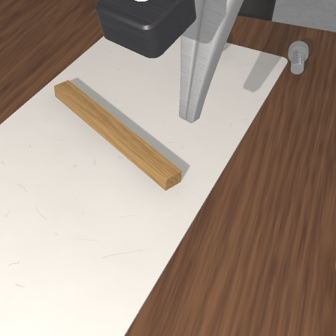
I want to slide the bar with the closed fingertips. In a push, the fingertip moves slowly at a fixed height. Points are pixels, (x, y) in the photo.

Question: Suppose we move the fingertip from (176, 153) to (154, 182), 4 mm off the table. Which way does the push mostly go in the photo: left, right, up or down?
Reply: down

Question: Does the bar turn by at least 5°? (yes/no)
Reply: yes
